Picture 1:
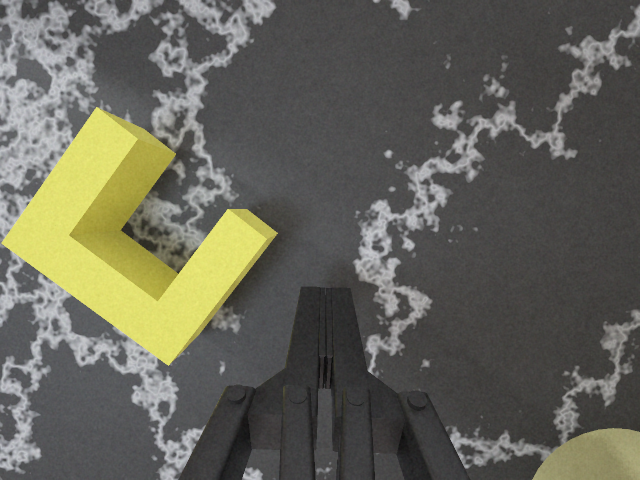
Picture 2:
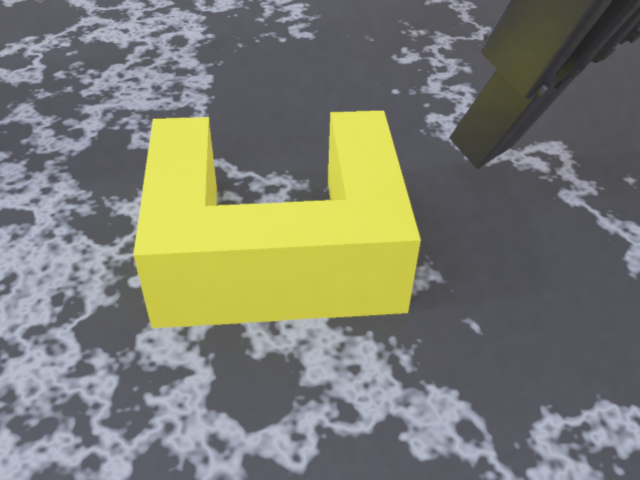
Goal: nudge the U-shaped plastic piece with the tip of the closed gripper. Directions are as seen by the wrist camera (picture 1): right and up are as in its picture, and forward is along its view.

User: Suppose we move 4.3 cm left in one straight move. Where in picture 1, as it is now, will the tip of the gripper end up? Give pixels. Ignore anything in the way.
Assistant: (216, 302)

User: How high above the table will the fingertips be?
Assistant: 2.1 cm

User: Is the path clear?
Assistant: No
